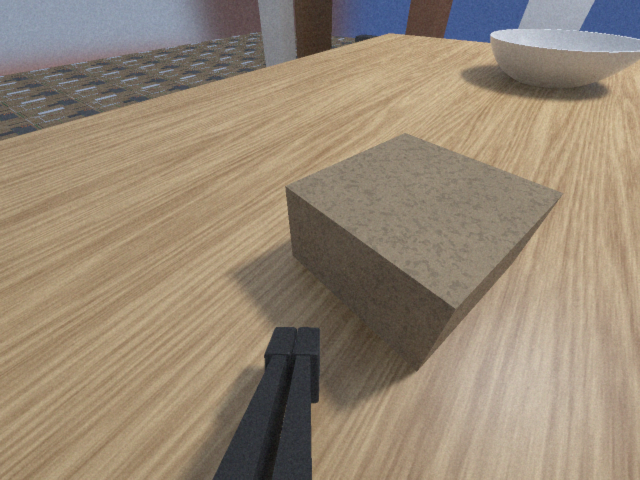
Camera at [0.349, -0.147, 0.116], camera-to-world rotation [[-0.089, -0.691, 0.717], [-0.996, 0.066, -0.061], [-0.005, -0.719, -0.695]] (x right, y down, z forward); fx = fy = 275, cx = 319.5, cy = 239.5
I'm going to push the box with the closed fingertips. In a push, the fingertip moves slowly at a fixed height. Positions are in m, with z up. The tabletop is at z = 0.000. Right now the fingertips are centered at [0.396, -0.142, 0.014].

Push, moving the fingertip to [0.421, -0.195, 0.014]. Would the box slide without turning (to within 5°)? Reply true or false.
false

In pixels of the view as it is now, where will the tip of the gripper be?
[411, 284]
